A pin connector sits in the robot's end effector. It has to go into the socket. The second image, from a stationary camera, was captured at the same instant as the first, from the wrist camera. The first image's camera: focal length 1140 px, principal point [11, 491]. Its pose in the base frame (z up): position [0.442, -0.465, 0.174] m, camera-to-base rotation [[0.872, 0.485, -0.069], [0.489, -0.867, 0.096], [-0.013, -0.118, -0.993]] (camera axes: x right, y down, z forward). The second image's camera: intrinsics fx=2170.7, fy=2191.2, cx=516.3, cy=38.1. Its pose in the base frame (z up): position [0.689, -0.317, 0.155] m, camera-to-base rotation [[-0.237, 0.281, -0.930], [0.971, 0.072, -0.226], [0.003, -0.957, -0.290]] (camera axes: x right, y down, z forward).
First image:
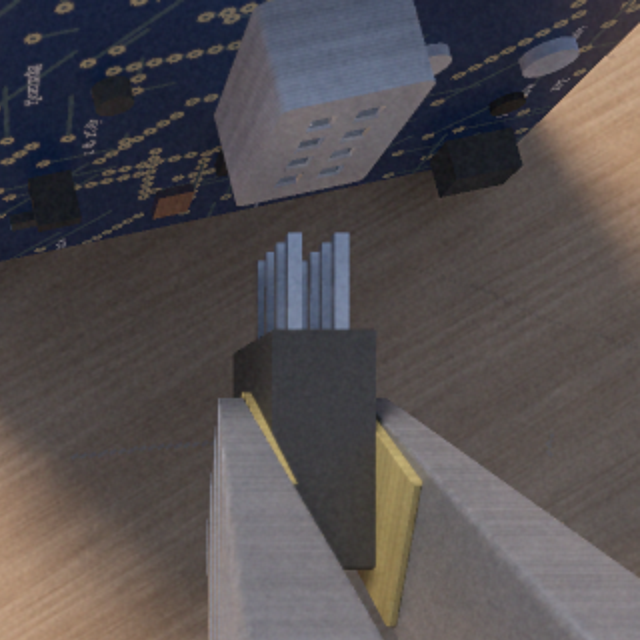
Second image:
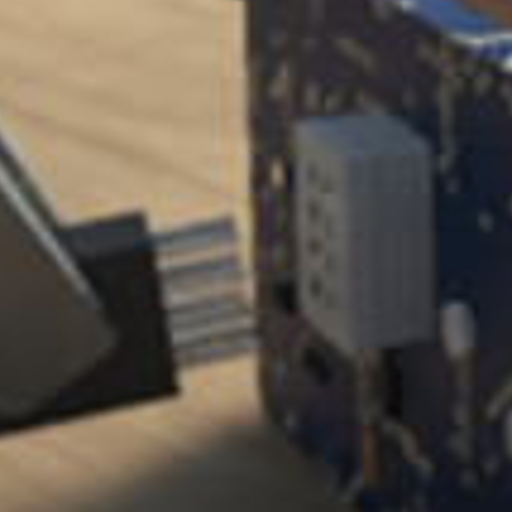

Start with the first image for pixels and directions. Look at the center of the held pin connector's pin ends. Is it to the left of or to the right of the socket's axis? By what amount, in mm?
Left, 6 mm
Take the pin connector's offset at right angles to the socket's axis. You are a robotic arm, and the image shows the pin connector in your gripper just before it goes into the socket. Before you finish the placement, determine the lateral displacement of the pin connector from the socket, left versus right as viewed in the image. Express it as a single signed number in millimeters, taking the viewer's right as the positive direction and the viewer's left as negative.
-6 mm
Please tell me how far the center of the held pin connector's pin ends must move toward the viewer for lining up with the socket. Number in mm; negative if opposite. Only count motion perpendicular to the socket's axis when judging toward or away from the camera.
4
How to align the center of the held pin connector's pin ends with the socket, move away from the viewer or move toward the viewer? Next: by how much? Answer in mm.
Toward, 4 mm
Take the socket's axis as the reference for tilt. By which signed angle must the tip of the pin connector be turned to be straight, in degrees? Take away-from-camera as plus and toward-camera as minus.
+3°
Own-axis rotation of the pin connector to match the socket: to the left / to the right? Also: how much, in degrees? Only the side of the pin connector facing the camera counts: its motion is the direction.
0°
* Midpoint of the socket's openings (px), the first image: [326, 149]
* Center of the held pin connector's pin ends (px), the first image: [299, 249]
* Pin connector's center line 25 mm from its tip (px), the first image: [299, 464]
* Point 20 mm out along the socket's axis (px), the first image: [370, 319]
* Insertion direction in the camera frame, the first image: [-0.21, -0.97, 0.12]
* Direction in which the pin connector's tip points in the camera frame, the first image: [0.00, -1.00, 0.00]
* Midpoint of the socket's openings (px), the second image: [321, 238]
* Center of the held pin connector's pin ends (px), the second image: [246, 283]
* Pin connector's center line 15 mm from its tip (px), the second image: [129, 309]
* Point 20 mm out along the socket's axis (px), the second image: [171, 266]
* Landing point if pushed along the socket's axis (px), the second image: [310, 271]
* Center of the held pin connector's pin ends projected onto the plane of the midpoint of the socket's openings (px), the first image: [281, 177]
